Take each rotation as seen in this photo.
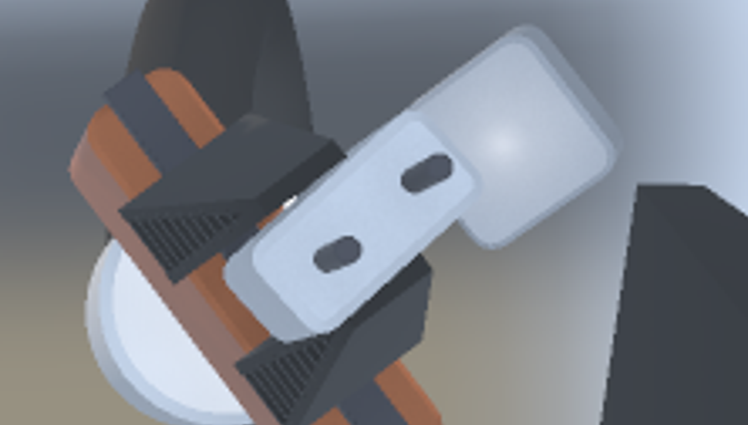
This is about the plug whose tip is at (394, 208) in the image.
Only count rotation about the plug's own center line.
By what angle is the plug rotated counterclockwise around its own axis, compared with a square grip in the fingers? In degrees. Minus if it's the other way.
5
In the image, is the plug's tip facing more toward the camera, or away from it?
Toward
